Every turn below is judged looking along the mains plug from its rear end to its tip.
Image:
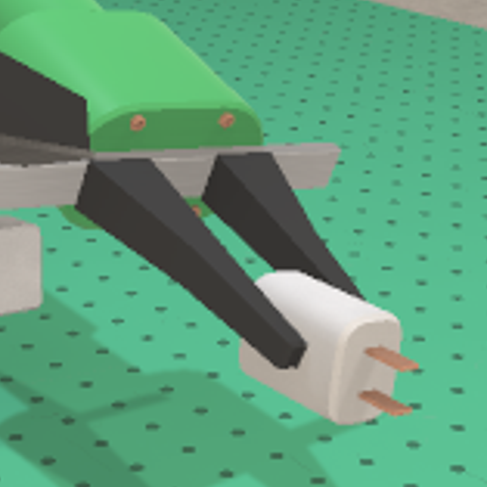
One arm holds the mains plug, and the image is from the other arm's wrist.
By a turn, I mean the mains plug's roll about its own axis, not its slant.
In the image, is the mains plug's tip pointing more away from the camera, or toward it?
Toward
